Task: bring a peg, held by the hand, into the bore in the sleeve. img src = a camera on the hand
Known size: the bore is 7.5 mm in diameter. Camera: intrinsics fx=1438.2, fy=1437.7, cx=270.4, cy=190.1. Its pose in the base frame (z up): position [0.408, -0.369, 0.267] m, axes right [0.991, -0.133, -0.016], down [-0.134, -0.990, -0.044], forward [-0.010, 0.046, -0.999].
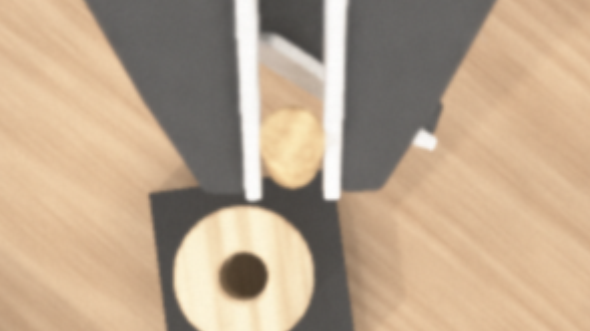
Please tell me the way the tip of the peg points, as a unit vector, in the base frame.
[0.00, 0.02, -1.00]
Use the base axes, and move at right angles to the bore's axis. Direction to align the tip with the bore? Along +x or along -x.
-x
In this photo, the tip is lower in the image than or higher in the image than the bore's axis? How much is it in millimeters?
16.3 mm higher
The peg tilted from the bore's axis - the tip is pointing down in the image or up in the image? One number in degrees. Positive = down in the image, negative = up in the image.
-1.0
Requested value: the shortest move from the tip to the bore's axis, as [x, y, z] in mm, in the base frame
[-9.4, -15.2, 0.0]
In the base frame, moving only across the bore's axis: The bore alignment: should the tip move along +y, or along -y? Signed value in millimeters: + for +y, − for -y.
-15.2
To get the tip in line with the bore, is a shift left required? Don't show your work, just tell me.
yes
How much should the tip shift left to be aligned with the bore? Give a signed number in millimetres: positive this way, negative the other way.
7.3
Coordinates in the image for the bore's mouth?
(243, 276)
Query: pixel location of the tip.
(292, 162)
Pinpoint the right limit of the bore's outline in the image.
(268, 276)
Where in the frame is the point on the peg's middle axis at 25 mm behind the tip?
(292, 152)
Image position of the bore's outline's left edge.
(218, 276)
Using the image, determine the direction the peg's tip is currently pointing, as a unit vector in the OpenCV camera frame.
[0.02, 0.03, 1.00]
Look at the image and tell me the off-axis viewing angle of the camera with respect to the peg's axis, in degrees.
2.7
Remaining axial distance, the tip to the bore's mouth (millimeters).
Unclear from nearly end-on: probably 0 to 14 mm. A side view would settle it.
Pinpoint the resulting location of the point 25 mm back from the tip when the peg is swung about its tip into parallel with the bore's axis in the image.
(292, 149)
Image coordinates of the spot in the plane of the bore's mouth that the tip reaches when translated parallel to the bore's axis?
(292, 166)
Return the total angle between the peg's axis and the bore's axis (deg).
1.0
